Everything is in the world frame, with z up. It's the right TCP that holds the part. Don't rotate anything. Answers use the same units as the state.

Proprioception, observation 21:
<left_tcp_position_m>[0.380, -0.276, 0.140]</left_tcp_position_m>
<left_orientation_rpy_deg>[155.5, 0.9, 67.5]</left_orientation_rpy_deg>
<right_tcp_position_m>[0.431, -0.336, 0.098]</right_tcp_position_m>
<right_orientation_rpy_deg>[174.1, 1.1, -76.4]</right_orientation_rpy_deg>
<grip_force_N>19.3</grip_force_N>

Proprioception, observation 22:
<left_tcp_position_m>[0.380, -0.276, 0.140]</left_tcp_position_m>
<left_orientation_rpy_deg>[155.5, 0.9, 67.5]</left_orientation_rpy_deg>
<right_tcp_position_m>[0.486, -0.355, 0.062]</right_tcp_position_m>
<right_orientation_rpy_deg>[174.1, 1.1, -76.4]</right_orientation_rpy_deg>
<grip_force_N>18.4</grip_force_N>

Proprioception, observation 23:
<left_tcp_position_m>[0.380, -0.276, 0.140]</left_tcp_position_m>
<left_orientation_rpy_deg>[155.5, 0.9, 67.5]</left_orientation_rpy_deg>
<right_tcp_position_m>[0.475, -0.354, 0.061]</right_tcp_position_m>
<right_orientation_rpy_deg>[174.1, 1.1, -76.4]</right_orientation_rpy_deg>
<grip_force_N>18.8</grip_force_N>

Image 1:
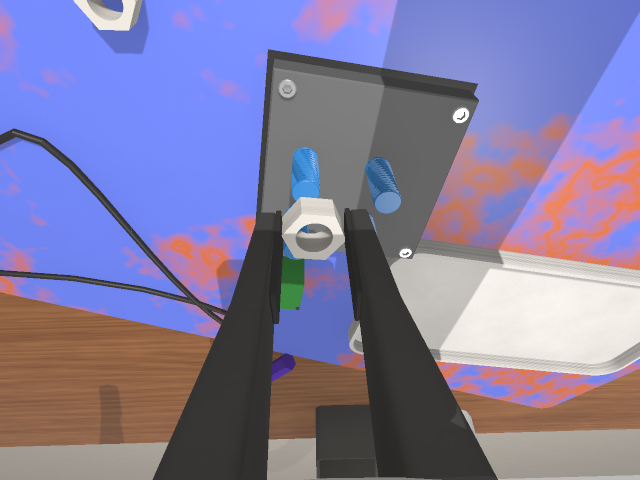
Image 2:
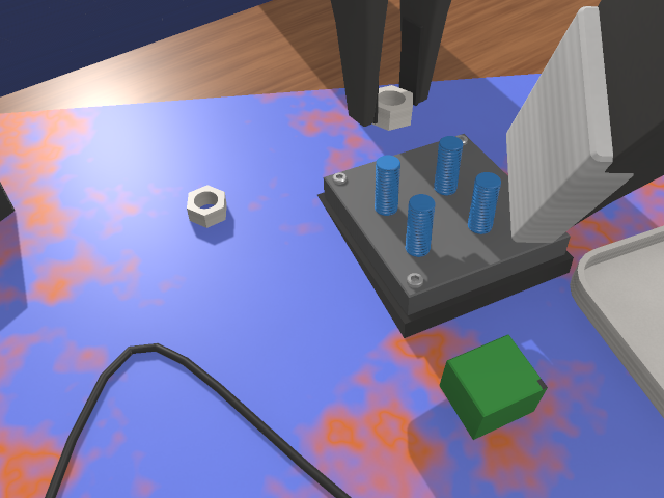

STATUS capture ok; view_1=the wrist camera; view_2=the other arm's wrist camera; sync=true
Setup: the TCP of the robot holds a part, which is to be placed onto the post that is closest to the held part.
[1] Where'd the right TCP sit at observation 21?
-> [0.431, -0.336, 0.098]
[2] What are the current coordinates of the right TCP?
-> [0.475, -0.354, 0.061]
